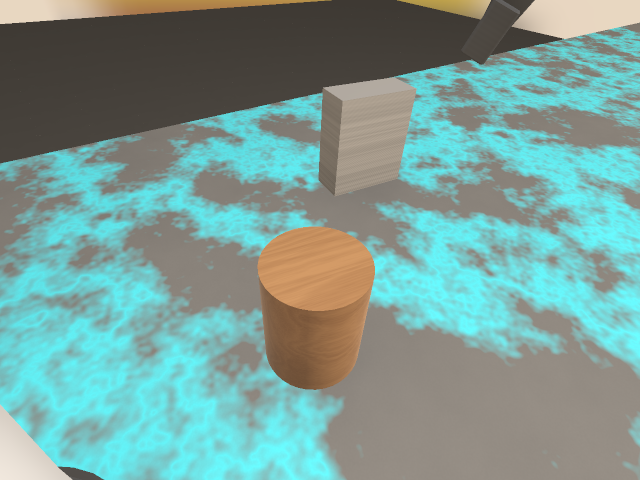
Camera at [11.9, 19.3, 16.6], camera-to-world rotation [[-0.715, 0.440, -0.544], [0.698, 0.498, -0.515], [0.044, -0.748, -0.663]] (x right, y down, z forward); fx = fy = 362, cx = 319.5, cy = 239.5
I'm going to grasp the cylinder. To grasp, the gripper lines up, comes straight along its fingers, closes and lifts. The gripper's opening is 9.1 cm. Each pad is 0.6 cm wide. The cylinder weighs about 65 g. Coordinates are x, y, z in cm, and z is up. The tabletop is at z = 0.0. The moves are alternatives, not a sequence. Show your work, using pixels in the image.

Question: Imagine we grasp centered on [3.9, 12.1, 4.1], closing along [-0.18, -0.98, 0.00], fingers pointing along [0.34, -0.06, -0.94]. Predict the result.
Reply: Open fingertips: [274, 233] and [391, 369]
Their height above the table: 4.1 cm
Way in: clear.
The fingers overlap it by 2.2 cm from their tips.
Width at the pads: 4.7 cm
Once gripped, the pads press on it about 5° from head-on.
Weight: about 65 g
Center of mass: [314, 309]
The pads can hold that.
Answer: It's held firmly, and lifts cleanly.

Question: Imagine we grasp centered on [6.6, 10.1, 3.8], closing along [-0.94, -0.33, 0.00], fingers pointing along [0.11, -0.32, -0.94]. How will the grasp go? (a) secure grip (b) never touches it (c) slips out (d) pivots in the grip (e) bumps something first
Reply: Open fingertips: [175, 386] and [298, 239]
Their height above the table: 3.8 cm
Way in: clear.
The fingers overlap it by 2.5 cm from their tips.
They meet a corner or a slope.
That's too steep for friction to hold.
Answer: c

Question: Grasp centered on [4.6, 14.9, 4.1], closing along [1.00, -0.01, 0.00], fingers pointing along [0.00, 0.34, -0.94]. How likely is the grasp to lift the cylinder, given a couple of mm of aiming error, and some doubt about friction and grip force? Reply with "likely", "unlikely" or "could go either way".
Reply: Open fingertips: [270, 419] and [424, 282]
Their height above the table: 4.1 cm
Way in: clear.
The fingers overlap it by 2.2 cm from their tips.
They meet a corner or a slope.
That's too steep for friction to hold.
Answer: unlikely

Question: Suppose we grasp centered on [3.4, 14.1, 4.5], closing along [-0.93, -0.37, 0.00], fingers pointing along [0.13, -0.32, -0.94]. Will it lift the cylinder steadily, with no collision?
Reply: Open fingertips: [323, 399] and [394, 239]
Their height above the table: 4.5 cm
Way in: clear.
The fingers overlap it by 1.1 cm from their tips.
They meet a corner or a slope.
That's too steep for friction to hold.
Answer: No

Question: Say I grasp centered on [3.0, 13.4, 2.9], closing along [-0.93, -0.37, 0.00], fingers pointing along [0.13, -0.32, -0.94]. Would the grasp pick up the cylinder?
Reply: Open fingertips: [315, 399] and [382, 251]
Their height above the table: 2.9 cm
Way in: clear.
The fingers overlap it by 2.6 cm from their tips.
They meet a corner or a slope.
That's too steep for friction to hold.
Answer: No.
